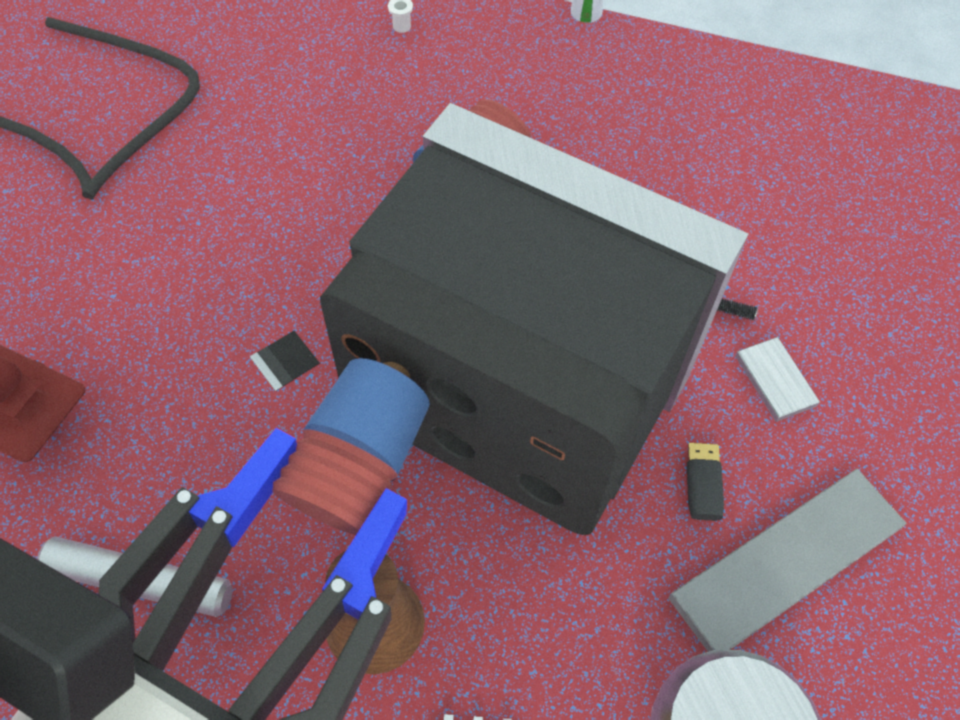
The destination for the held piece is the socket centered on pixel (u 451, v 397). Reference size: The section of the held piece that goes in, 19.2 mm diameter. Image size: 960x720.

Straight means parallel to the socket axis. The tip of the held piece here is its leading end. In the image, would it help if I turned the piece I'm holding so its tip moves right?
Yes

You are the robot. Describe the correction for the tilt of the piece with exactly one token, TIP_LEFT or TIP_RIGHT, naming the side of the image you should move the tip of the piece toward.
TIP_RIGHT

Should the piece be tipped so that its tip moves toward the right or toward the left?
Its tip should move toward the right.

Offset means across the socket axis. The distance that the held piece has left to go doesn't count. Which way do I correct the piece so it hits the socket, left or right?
right

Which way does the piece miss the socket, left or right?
left

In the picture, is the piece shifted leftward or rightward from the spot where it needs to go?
It's shifted leftward.
